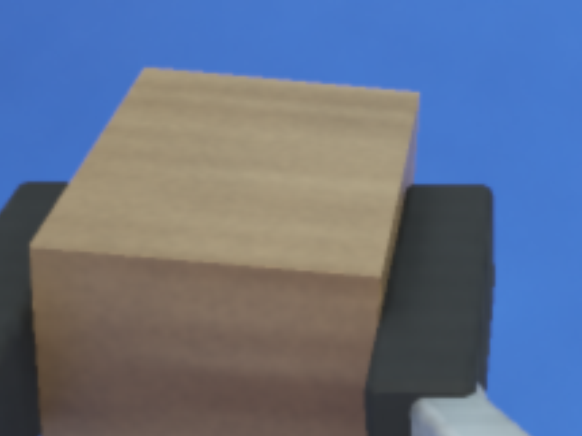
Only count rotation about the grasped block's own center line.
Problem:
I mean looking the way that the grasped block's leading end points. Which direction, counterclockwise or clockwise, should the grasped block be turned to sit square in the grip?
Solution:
Counterclockwise
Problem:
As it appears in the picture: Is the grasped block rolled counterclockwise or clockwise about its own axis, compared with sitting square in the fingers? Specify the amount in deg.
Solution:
Clockwise, 5 deg
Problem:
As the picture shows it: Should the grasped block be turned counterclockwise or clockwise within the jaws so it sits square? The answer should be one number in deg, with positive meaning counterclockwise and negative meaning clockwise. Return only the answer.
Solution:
5
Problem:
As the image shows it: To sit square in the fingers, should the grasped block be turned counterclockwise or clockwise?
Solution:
Counterclockwise
